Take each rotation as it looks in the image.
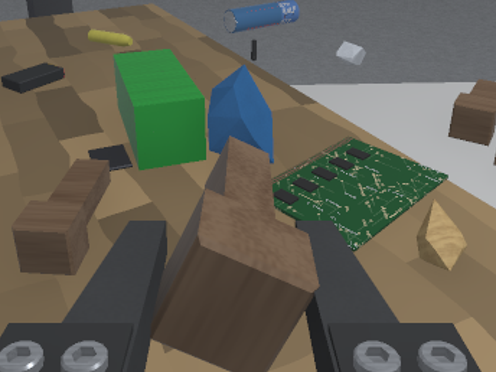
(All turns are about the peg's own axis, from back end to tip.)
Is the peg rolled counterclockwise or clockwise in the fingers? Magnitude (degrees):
25.4° clockwise
